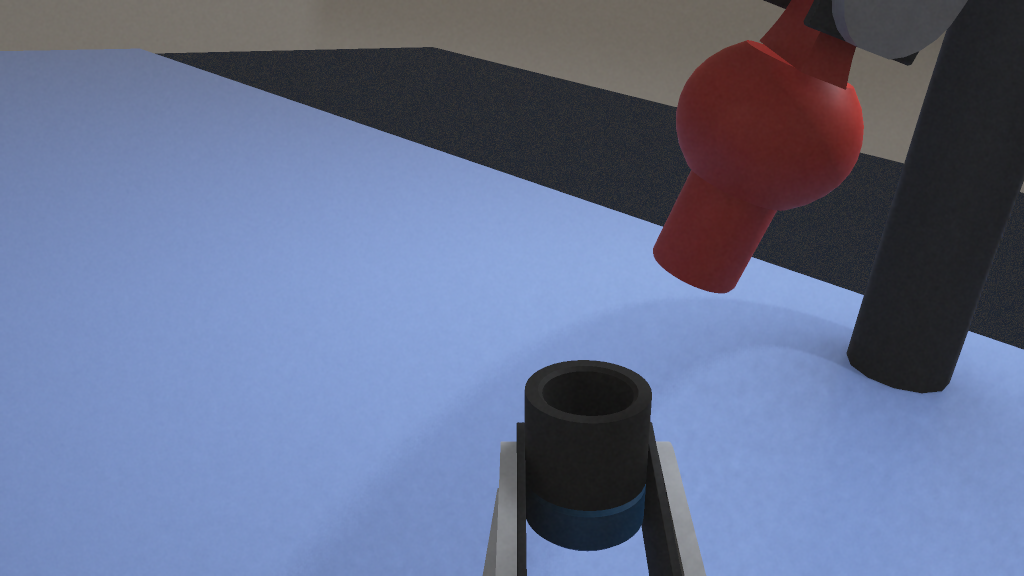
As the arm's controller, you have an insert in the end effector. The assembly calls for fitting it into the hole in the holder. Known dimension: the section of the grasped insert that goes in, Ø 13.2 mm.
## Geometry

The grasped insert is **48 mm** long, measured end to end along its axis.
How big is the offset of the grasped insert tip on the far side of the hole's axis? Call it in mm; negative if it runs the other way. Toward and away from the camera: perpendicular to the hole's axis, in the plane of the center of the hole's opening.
4.1
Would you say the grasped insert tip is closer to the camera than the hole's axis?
No
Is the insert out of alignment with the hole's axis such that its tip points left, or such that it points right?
Left
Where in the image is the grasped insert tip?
(692, 270)
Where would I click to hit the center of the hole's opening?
(588, 389)
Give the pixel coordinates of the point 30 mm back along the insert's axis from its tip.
(791, 80)
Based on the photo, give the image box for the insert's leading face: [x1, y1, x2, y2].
[653, 247, 731, 293]
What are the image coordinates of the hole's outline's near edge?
(584, 413)
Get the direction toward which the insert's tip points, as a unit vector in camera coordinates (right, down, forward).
[-0.35, 0.84, 0.42]
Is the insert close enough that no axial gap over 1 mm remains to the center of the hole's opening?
No
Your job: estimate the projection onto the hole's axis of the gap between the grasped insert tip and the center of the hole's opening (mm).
19.2 mm
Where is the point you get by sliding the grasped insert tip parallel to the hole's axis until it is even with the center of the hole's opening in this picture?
(682, 383)
